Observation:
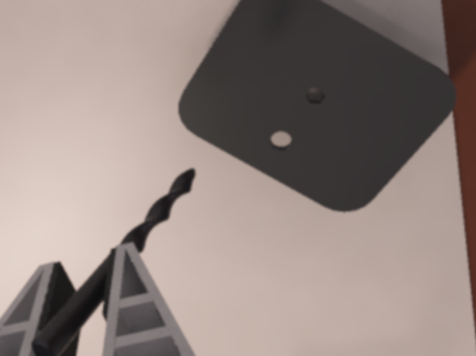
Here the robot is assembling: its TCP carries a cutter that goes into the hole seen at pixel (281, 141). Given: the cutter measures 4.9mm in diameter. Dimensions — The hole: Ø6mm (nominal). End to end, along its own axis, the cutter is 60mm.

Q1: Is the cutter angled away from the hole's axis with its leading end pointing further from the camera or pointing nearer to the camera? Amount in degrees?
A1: Further, 3 deg
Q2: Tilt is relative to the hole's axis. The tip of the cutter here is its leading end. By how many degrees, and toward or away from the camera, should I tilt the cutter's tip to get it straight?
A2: 3 degrees, toward the camera.
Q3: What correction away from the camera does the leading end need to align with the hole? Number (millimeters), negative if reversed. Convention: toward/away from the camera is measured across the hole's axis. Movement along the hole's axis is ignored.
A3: 4
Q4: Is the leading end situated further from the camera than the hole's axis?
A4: No
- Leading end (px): (191, 175)
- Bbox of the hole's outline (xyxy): [270, 132, 291, 150]
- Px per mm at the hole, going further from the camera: 2.9
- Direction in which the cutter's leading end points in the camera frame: [0.43, -0.29, 0.86]
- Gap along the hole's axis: 29 mm
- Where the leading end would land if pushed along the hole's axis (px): (204, 119)
